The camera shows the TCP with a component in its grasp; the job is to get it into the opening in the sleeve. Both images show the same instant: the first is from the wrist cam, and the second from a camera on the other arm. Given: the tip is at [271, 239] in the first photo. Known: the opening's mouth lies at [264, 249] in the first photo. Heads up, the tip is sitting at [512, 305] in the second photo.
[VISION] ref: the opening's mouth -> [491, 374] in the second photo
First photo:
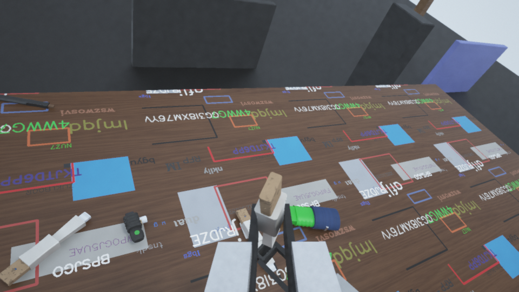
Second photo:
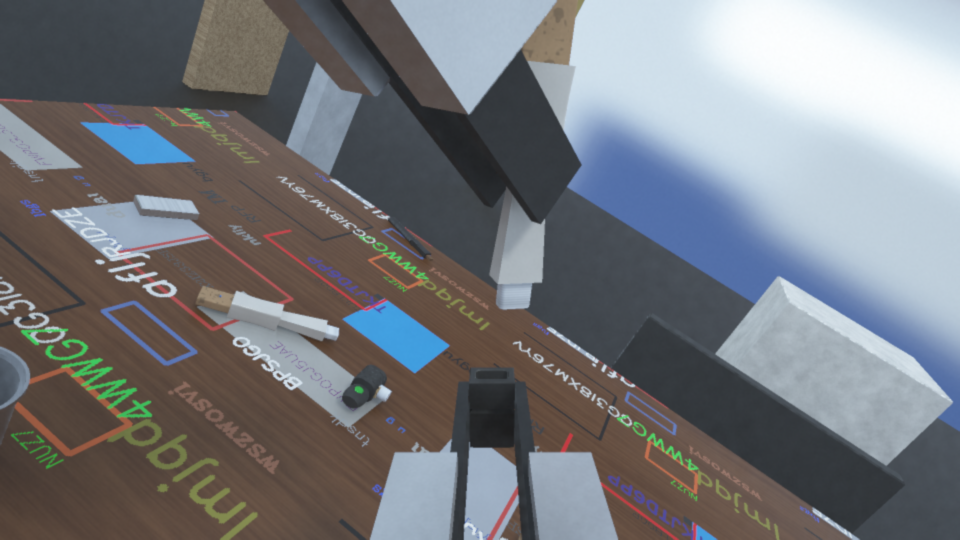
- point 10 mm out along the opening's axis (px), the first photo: [263, 247]
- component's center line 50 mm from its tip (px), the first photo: [270, 212]
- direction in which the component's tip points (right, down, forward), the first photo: [0.02, 0.54, 0.84]
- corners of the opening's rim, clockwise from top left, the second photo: [476, 369], [507, 369], [508, 378], [475, 378]
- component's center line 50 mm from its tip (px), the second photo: [534, 118]
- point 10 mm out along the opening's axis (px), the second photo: [492, 343]
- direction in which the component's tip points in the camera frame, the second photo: [-0.10, 0.94, 0.33]
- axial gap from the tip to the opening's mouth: 23.0 mm
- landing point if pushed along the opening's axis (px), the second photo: [511, 378]
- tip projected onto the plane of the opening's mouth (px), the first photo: [273, 246]
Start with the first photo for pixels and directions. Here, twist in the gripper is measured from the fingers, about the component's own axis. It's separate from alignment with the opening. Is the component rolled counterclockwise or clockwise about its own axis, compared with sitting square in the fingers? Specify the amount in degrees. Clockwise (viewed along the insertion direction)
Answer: clockwise, 24.1°
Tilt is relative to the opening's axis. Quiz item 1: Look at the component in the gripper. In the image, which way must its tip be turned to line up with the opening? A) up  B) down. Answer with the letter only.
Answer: A
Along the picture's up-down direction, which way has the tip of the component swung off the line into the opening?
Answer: Downward
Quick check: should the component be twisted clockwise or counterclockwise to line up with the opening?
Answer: clockwise
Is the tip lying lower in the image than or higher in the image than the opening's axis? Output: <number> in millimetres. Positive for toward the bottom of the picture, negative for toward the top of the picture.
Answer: -2.3
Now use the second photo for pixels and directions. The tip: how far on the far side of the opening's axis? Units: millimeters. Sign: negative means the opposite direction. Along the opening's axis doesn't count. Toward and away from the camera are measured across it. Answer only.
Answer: -2.4
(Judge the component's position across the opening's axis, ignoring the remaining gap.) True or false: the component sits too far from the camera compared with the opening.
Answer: False
